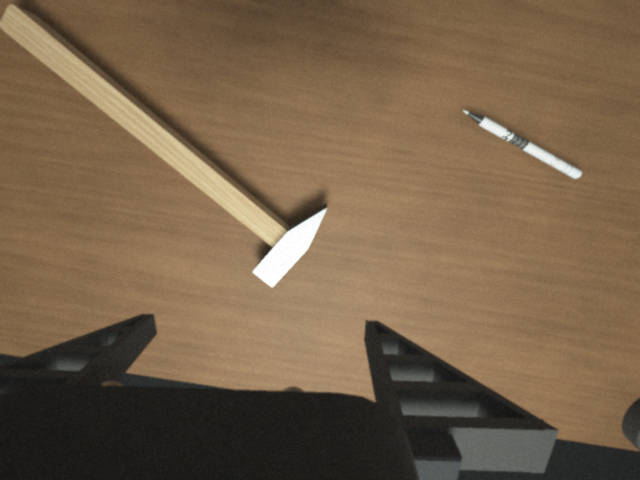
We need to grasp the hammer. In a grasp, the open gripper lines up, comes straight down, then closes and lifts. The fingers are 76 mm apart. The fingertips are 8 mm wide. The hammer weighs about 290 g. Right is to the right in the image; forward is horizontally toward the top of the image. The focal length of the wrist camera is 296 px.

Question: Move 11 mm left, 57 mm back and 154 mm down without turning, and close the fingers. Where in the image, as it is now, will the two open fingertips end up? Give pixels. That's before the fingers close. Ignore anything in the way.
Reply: [245, 281] and [327, 284]

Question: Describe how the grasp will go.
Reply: A finger catches its edge, and pushes it aside.
